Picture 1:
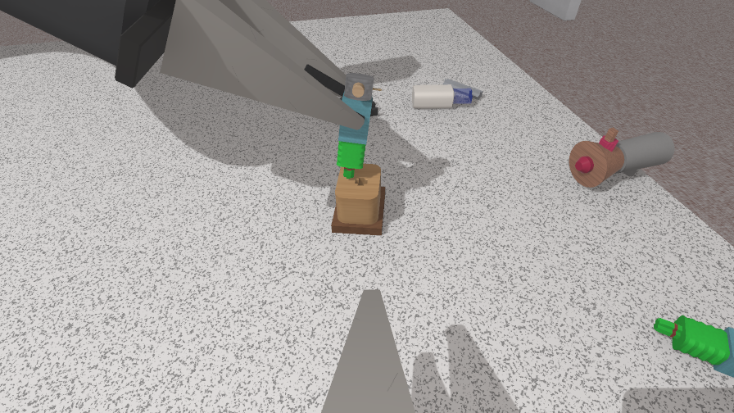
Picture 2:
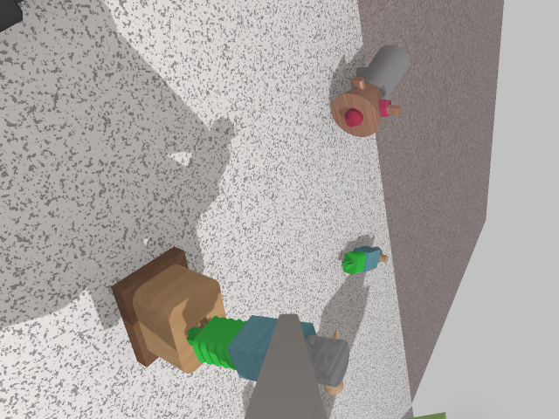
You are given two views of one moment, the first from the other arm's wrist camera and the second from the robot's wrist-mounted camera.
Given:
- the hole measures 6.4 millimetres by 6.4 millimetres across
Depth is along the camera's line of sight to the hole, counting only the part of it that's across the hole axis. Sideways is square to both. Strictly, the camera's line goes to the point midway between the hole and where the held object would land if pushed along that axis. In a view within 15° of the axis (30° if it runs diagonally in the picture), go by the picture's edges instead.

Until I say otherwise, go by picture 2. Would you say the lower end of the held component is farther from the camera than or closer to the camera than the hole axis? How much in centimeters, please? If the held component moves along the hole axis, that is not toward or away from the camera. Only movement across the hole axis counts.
0.6 cm closer
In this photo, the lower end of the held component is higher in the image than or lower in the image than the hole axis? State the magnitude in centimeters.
0.5 cm lower
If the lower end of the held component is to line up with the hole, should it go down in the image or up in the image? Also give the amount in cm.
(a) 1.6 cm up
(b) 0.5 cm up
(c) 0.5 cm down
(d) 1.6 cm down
b
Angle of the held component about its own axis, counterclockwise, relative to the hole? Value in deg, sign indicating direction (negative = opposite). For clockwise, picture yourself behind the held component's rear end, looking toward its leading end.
3.2
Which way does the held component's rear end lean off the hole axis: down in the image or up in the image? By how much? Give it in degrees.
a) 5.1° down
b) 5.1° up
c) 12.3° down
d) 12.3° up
d
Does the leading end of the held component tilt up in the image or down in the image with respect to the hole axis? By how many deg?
12.3° down
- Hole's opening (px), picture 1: (361, 181)
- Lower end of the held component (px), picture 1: (348, 176)
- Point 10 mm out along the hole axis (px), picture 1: (360, 166)
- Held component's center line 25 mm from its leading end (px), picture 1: (353, 132)
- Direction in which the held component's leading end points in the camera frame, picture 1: [-0.13, 0.83, 0.55]
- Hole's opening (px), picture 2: (205, 325)
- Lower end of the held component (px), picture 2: (191, 335)
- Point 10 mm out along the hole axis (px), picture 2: (227, 336)
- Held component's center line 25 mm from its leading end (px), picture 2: (254, 347)
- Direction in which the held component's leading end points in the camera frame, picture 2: [-0.84, 0.02, 0.53]
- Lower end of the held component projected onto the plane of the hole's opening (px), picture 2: (188, 334)
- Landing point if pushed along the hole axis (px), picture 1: (348, 178)
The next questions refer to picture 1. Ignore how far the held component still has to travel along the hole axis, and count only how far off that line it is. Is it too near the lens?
No
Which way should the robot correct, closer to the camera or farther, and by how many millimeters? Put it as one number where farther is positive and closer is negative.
-3 mm
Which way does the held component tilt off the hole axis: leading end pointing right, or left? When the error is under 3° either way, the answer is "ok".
Left
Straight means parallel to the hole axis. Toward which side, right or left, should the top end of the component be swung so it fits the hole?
left
